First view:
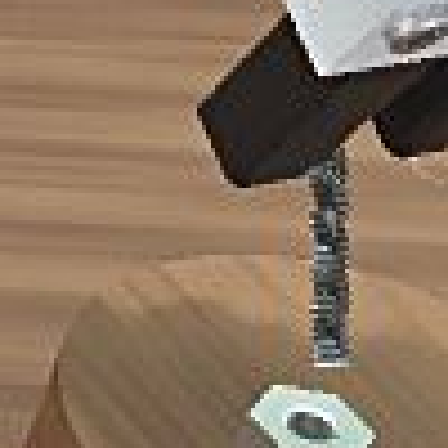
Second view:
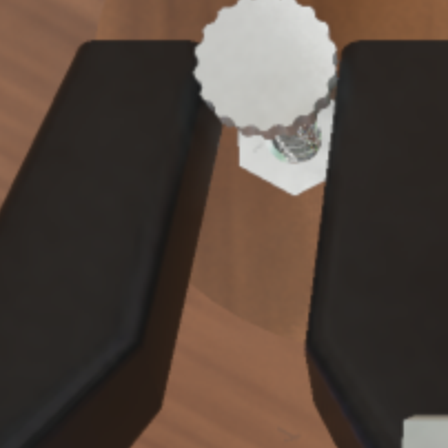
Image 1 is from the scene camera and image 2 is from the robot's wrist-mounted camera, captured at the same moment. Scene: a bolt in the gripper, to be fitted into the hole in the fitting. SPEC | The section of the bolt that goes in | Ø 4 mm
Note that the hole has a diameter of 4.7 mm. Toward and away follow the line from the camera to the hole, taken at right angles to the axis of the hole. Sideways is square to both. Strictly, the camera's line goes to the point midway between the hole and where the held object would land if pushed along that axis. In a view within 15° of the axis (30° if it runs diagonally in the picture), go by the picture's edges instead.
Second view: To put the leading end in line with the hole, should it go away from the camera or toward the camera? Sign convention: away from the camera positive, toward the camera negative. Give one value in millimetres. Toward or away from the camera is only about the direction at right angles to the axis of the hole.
2.2

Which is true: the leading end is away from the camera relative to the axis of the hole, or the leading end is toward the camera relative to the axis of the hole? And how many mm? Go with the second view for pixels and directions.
toward, 2.2 mm

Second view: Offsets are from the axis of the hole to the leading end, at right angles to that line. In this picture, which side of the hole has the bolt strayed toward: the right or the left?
It has strayed toward the right.

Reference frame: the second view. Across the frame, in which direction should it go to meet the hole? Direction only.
left

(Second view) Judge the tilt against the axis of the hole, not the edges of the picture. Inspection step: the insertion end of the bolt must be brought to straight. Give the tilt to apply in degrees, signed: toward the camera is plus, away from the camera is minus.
33.0°
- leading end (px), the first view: (331, 366)
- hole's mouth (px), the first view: (312, 423)
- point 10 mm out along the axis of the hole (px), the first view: (347, 341)
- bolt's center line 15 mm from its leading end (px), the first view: (330, 208)
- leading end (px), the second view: (300, 142)
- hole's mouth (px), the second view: (293, 137)
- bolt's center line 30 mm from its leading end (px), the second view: (266, 62)
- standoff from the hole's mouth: 5.4 mm
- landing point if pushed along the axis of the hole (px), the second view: (308, 120)
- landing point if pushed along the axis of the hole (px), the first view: (312, 409)
